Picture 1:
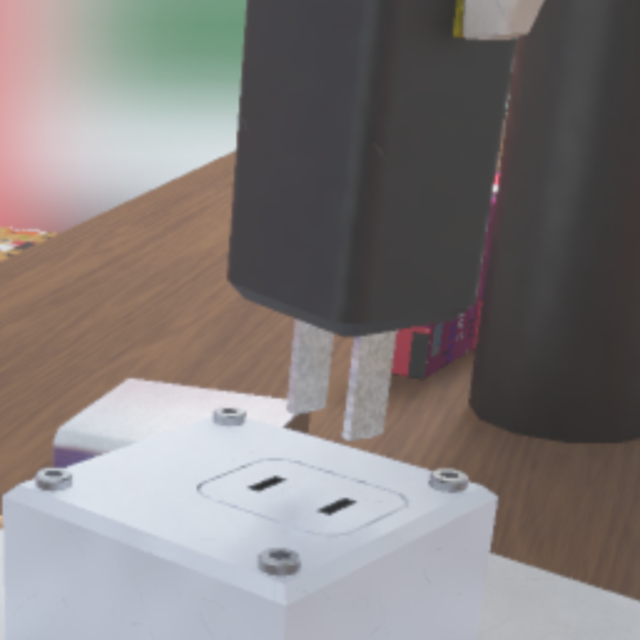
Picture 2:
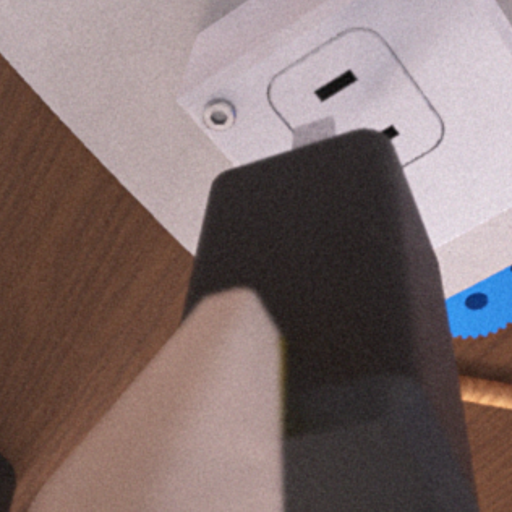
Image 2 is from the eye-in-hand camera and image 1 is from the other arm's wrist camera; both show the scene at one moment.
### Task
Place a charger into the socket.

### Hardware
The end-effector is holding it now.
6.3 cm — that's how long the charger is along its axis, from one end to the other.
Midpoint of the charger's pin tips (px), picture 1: [333, 423]
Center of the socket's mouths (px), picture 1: [301, 494]
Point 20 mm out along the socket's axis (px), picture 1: [312, 362]
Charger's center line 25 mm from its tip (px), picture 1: [353, 251]
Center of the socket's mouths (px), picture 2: [357, 113]
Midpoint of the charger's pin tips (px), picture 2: [329, 157]
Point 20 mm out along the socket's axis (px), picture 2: [363, 182]
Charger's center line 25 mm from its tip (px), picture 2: [328, 259]
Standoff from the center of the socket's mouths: 10.0 mm
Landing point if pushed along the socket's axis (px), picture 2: [328, 125]
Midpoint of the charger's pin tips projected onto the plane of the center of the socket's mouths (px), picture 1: [327, 487]
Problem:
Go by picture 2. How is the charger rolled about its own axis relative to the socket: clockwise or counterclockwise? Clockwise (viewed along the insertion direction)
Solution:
Clockwise
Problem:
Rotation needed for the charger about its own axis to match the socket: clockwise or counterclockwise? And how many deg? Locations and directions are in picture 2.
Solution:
Counterclockwise, 14.4 degrees
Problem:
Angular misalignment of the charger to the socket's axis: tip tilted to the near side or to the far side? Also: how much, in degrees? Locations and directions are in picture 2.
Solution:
Far side, 1.1 degrees
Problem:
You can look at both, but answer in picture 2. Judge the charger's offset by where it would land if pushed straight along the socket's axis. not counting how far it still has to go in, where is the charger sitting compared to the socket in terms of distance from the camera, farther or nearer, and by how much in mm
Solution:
farther, 1.9 mm
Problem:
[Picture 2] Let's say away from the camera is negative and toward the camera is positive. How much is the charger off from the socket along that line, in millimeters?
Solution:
-1.9 mm
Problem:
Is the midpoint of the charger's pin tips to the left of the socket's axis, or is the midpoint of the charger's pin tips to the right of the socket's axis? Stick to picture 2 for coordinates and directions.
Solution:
Left
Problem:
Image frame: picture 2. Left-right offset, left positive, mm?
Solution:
5.0 mm
